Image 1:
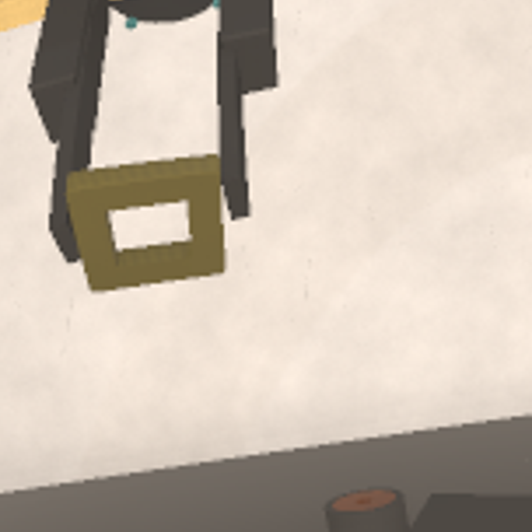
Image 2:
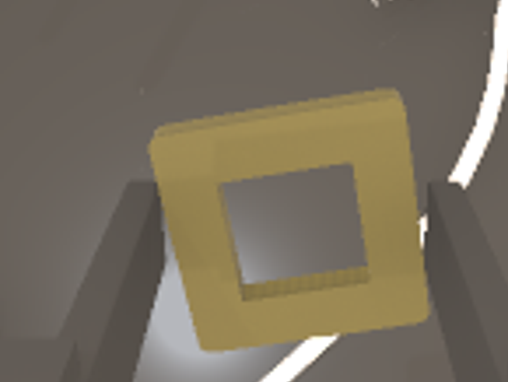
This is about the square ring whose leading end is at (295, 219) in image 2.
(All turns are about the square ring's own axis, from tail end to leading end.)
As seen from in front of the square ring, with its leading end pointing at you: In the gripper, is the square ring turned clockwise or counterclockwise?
Clockwise
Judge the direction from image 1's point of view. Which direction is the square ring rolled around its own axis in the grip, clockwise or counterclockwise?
Clockwise
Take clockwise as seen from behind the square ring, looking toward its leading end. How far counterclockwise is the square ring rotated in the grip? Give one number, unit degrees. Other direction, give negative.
10
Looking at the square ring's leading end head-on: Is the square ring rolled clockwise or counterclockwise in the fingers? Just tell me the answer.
Clockwise
